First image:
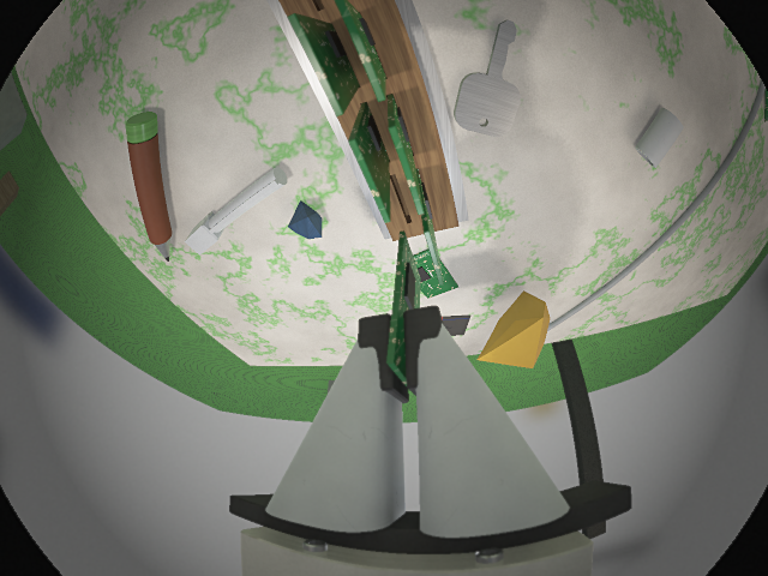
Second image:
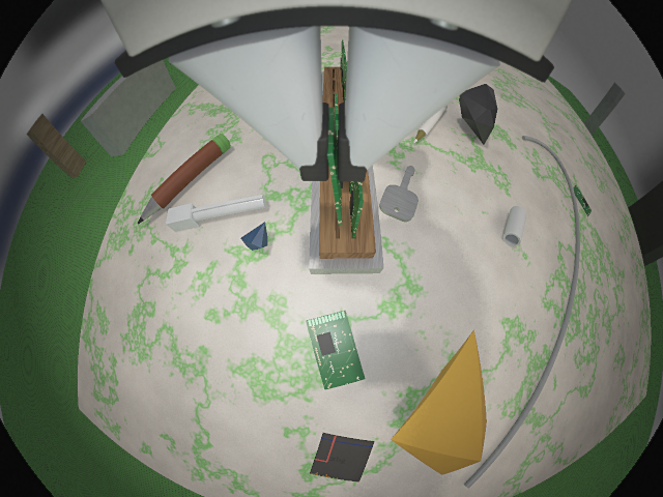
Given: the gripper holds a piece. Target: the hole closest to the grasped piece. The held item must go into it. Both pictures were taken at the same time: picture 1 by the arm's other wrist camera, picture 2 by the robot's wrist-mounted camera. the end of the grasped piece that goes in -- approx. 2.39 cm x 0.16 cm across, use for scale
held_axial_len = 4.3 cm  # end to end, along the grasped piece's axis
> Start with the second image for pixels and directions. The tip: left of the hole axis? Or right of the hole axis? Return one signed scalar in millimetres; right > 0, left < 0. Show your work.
Tip at (340, 201), hole at (337, 218)
Gap along the axis ≈ 27.0 mm
Pushed straight in, it lands at (338, 227)
Its miss has a component of 1.8 px right
Scale that way ≈ 1.78 px/mm
Offset = 1.8 / 1.78 = 1.0 mm
So: 1.0

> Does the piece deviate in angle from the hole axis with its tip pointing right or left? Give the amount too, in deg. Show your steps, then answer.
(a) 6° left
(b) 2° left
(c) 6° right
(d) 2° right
Tip at (340, 201)
30 mm back along its center line: (334, 155)
If it were straight, that would be at (342, 155)
The difference has a component of 8.4 px left
At about 2.89 px/mm, that's 8.4 / 2.89 = 2.9 mm
Its rear end leans asin(2.9 / 30) = 6° that way, so its tip points right
So: c

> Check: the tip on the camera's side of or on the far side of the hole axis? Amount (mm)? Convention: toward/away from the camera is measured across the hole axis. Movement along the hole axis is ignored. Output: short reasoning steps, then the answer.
The second image: tip at (340, 201), hole at (337, 218)
The first image: tip at (411, 256), hole at (401, 200)
Let g be the gap along the axis, d the offset away from the second image's camera, and s the offset to the right in the second image
s ≈ 1.0 mm
In the second image it looks 8.0 mm out along the axis: 0.48 g + 0.88 d - 0.01 s = 8.0
In the first image it looks 19.2 mm out along the axis: 0.55 g - 0.83 d - 0.13 s = 19.2
Solving: g = 26.8 mm, d = -5.5 mm
So: Camera's side, 5.5 mm
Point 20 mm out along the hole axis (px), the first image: (404, 231)
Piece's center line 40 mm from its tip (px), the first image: (404, 369)
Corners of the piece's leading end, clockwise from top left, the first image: (399, 230), (404, 230), (420, 277), (416, 278)
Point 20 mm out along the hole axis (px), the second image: (338, 199)
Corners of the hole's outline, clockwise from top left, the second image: (334, 200), (338, 200), (339, 238), (335, 238)
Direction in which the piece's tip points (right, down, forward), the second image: [0.10, 0.36, 0.93]
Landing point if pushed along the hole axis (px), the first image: (406, 210)
